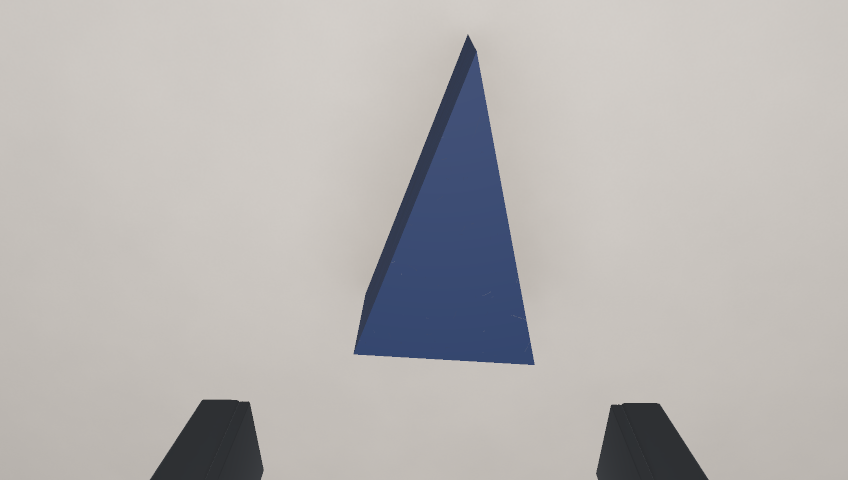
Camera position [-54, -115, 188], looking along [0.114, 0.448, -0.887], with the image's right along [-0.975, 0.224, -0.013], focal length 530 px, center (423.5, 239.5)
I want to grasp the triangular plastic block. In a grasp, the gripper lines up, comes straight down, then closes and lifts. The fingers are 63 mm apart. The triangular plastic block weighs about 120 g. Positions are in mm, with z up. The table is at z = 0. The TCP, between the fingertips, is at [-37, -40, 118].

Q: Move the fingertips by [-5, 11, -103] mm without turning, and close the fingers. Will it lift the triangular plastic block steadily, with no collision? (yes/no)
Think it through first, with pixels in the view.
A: Open fingertips: [363, 230] and [536, 231]
Their height above the table: 15 mm
Way in: clear.
The fingers overlap it by 24 mm from their tips.
Width at the pads: 45 mm
Once gripped, the pads press on it about 15° from head-on.
Weight: about 120 g
Center of mass: [451, 247], 4 mm horizontally from the middle of where it's gripped
The pads can hold that.
Answer: yes

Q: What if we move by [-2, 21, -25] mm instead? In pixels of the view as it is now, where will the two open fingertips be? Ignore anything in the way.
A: [327, 414] and [586, 416]

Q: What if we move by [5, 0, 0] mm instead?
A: [230, 440] and [572, 443]

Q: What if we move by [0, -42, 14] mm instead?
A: [102, 288] and [609, 291]

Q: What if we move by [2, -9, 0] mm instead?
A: [229, 404] and [586, 407]

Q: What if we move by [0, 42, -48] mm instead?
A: [355, 409] and [567, 410]
